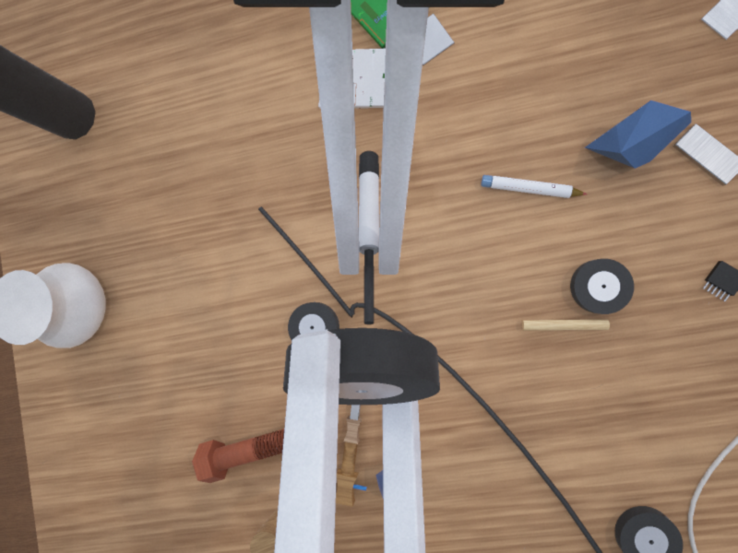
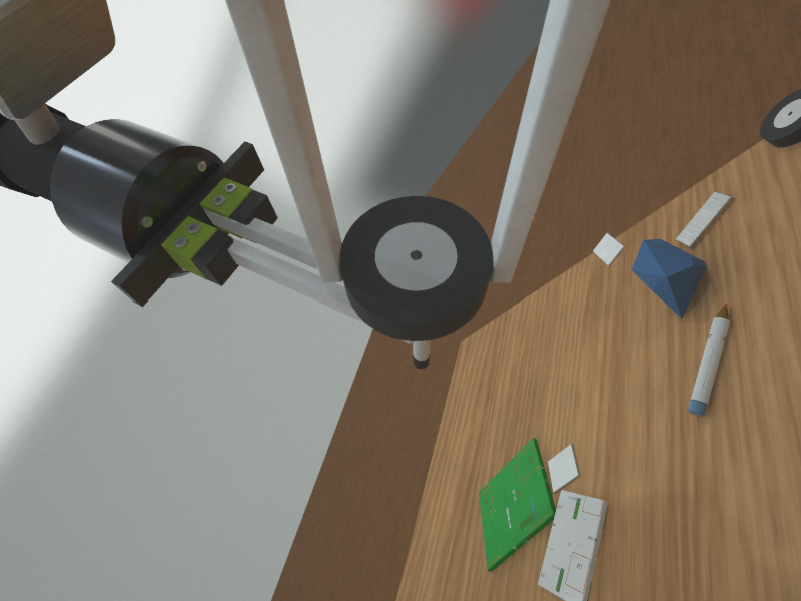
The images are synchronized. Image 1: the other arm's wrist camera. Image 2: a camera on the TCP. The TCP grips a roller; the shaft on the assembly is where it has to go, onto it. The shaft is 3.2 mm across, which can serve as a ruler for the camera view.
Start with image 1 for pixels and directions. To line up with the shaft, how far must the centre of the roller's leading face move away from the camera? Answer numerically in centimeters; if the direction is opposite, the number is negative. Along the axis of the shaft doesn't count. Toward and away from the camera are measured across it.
0.2

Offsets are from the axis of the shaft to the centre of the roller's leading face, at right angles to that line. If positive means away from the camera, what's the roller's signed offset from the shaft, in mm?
-2 mm

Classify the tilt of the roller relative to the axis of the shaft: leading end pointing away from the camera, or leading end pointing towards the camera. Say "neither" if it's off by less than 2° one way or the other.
neither
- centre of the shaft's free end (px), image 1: (369, 323)
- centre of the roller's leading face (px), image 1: (362, 352)
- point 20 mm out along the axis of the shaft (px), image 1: (369, 387)
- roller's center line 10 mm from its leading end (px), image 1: (361, 385)
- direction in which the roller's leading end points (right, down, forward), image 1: [0.00, -0.90, 0.44]
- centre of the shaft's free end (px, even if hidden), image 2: (423, 288)
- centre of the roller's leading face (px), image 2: (415, 276)
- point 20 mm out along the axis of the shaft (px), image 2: (424, 254)
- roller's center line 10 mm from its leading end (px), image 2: (416, 258)
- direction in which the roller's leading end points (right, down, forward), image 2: [0.03, 0.47, 0.88]
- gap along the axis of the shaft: 1.0 cm
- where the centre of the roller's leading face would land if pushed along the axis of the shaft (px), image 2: (415, 291)
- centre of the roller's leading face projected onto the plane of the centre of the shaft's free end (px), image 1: (362, 321)

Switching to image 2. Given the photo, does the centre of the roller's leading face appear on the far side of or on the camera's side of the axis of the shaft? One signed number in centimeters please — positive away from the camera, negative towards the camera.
-0.1
